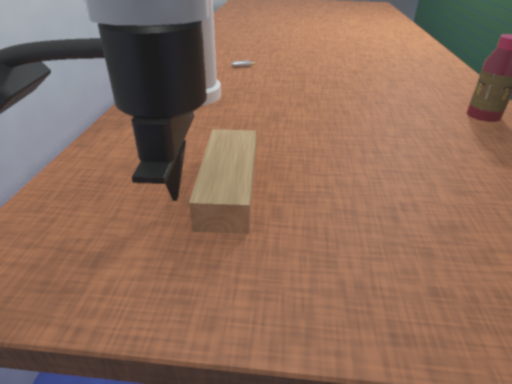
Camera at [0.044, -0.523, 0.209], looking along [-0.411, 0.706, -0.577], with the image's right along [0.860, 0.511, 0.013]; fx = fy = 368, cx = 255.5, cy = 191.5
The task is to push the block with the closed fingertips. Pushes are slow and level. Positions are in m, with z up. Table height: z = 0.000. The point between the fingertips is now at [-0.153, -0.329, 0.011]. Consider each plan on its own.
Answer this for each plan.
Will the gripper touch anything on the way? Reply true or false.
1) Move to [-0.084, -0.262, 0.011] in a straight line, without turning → true
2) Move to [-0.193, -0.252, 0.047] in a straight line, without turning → false
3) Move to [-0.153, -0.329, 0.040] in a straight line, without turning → false
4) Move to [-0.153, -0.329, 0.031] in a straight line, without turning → false
